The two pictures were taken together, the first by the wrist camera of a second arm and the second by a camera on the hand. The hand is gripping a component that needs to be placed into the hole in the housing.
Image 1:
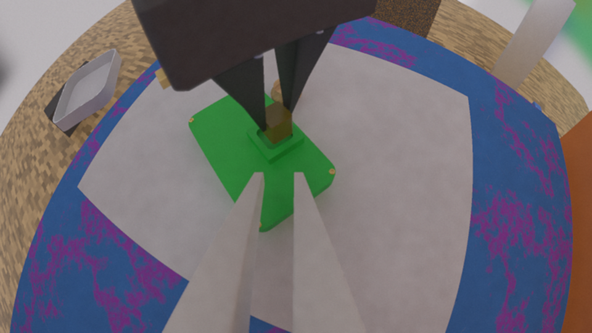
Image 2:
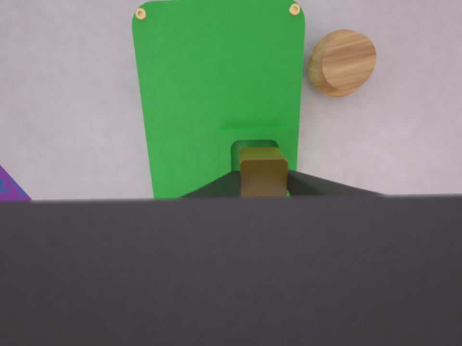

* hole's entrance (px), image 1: (274, 133)
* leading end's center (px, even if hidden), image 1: (276, 130)
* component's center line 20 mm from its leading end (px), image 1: (275, 115)
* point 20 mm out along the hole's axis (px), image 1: (272, 118)
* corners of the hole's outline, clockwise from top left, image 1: (254, 131), (278, 117), (295, 136), (270, 151)
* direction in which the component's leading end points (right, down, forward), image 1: [0.00, 0.44, 0.90]
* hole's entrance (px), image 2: (254, 163)
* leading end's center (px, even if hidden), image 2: (259, 166)
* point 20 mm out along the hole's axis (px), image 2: (257, 175)
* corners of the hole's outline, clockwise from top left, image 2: (230, 140), (279, 139), (277, 185), (231, 186)
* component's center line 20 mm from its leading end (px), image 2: (263, 179)
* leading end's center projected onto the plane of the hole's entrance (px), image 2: (258, 165)
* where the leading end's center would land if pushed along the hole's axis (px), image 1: (277, 133)
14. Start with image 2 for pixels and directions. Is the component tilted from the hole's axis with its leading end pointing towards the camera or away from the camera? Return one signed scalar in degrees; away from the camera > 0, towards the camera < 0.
0
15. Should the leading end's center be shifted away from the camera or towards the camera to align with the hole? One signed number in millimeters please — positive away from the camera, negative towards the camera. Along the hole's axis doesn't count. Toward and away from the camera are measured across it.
-1
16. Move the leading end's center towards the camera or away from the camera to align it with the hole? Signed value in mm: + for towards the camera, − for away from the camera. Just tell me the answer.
1
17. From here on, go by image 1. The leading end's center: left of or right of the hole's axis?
right
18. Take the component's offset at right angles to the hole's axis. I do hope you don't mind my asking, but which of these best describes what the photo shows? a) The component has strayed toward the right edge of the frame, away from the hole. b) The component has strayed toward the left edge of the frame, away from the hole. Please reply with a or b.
a
